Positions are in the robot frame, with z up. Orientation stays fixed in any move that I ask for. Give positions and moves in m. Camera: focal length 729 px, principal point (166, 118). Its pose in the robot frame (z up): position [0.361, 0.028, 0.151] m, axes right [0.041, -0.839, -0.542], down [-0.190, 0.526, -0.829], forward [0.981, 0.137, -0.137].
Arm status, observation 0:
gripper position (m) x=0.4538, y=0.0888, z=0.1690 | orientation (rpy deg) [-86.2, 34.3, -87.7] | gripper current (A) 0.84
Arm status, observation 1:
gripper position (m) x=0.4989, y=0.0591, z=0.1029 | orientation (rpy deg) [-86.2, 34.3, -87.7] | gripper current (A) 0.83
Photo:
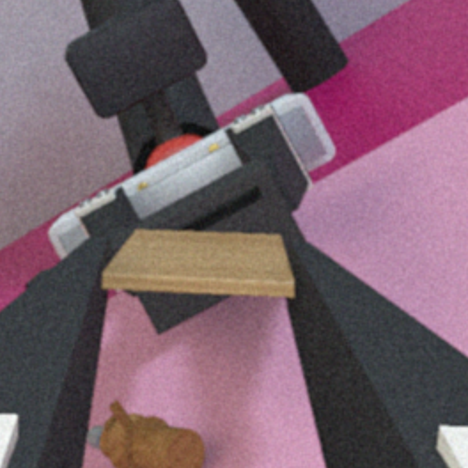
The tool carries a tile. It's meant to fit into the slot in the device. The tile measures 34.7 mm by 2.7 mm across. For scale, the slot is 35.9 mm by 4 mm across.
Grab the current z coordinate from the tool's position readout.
0.1029
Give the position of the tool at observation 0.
x=0.4538, y=0.0888, z=0.1690
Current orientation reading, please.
[-86.2, 34.3, -87.7]
